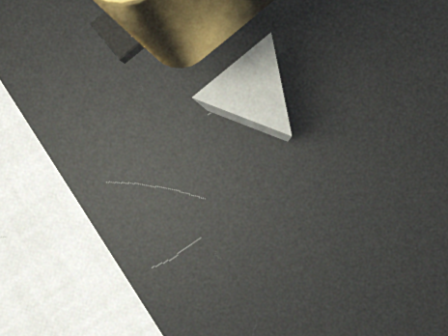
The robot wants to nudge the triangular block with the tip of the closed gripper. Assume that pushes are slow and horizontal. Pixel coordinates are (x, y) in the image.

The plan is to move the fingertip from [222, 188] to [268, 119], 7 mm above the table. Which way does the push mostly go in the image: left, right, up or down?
up

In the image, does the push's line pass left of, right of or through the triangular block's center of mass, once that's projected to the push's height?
Right of it

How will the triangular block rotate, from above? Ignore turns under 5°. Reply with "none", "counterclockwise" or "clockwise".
counterclockwise
